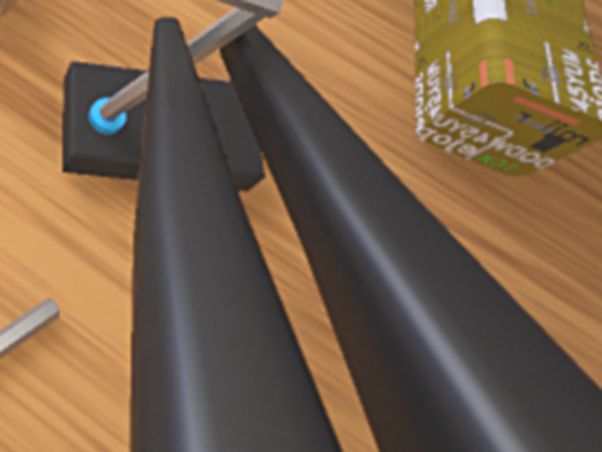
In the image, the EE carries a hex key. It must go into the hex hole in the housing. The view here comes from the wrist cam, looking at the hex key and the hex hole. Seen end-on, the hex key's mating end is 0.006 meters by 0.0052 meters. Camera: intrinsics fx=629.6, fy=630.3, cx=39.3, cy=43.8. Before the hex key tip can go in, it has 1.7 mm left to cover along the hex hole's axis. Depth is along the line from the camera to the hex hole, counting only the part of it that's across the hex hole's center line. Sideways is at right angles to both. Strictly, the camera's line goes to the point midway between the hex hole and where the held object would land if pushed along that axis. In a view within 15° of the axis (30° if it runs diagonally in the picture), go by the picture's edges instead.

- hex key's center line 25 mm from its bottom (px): (154, 79)
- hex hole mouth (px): (108, 113)
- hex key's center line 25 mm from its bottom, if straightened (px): (131, 70)
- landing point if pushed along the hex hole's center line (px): (105, 115)

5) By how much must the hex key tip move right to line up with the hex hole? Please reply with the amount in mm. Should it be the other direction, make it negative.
1

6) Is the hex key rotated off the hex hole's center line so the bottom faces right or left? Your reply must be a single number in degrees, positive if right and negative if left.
-15.4

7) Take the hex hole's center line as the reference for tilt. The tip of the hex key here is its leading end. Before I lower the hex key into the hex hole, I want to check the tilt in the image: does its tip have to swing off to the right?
Yes
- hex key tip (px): (106, 112)

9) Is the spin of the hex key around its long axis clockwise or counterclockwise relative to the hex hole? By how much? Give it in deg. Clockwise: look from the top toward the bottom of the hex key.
Unclear from this view: probably between 15.0° clockwise and 17.0° counterclockwise. I'd look again from closer, or from another side.
